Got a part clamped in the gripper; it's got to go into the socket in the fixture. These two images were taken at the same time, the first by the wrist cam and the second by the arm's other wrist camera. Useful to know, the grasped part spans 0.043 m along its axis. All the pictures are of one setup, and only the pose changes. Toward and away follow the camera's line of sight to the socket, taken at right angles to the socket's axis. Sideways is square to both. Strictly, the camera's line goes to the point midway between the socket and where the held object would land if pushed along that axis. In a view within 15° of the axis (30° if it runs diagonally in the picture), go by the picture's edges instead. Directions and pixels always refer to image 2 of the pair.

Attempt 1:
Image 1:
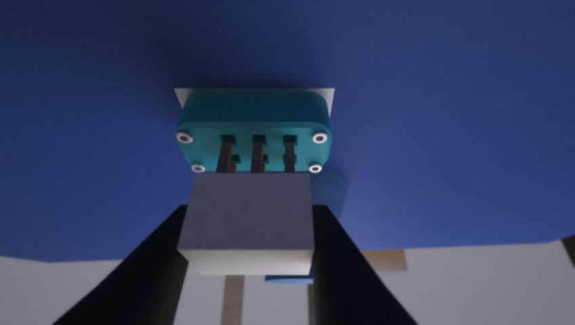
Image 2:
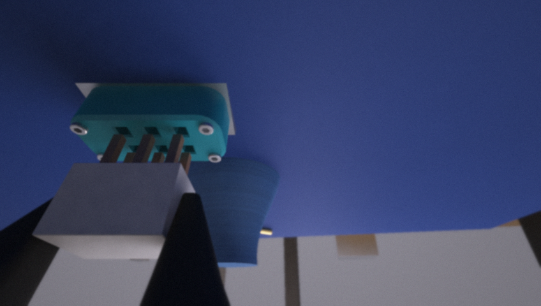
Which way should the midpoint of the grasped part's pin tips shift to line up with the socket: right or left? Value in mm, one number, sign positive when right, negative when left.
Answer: 0.0
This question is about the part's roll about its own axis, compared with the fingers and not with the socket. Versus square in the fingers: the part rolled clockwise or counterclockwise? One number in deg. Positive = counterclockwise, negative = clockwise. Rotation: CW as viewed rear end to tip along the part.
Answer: 0
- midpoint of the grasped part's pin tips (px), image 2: (154, 146)
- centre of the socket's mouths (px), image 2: (156, 141)
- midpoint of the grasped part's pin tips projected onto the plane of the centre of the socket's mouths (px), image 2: (156, 141)

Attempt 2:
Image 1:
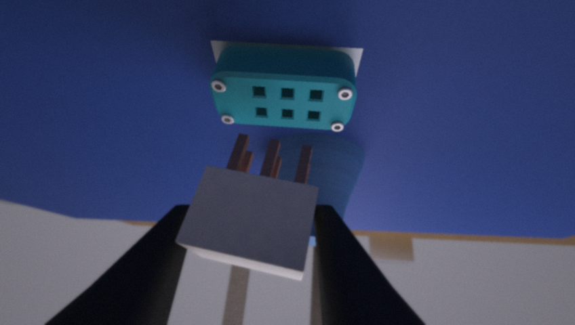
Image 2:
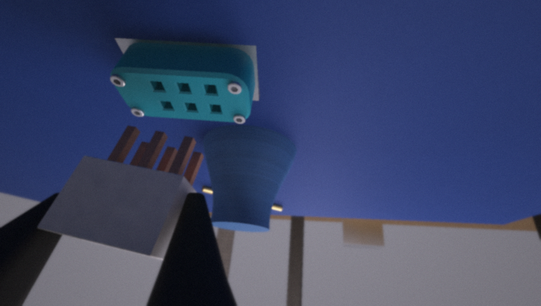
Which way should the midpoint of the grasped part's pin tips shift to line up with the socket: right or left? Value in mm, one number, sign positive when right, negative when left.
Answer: 0.9
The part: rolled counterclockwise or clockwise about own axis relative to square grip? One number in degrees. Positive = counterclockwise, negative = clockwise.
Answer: 1
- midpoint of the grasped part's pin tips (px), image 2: (167, 141)
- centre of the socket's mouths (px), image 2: (187, 98)
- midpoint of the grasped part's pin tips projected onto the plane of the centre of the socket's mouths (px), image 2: (183, 101)

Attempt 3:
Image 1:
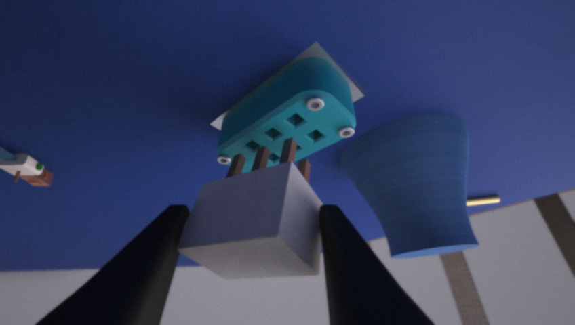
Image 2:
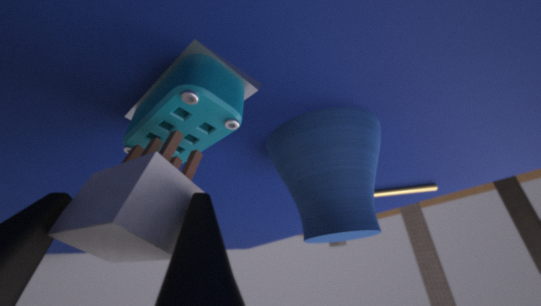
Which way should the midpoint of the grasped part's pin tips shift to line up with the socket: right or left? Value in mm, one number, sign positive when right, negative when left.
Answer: 2.4
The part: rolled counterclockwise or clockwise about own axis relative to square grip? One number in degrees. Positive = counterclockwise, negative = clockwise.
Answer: 29
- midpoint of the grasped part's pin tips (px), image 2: (167, 150)
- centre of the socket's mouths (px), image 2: (178, 133)
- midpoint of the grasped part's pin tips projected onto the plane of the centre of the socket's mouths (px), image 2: (171, 137)

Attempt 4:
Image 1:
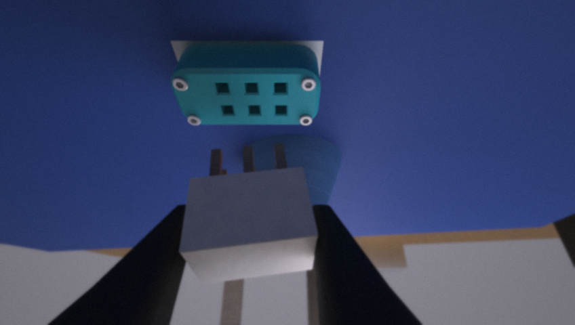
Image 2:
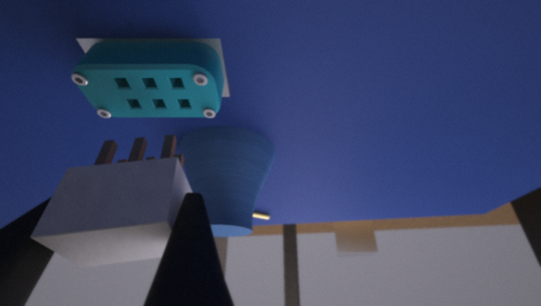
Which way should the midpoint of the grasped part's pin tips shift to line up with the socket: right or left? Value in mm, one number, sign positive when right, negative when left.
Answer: -5.9
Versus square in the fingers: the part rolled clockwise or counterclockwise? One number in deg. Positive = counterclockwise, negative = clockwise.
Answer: 0
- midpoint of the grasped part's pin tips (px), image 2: (146, 150)
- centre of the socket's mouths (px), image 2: (153, 94)
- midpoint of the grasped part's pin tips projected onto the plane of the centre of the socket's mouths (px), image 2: (161, 112)
